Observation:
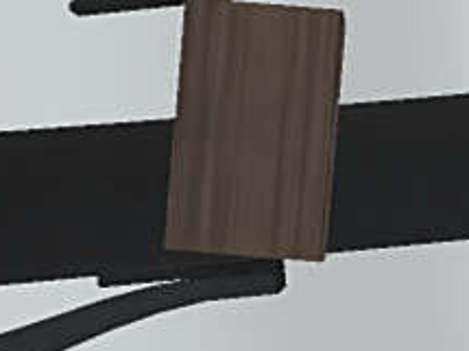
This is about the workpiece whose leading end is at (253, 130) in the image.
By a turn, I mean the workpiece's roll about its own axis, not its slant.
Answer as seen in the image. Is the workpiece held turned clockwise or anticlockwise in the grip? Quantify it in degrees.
11° clockwise

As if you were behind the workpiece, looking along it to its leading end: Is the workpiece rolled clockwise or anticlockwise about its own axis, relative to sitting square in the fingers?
anticlockwise

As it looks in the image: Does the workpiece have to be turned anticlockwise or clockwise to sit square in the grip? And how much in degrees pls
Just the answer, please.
11° anticlockwise
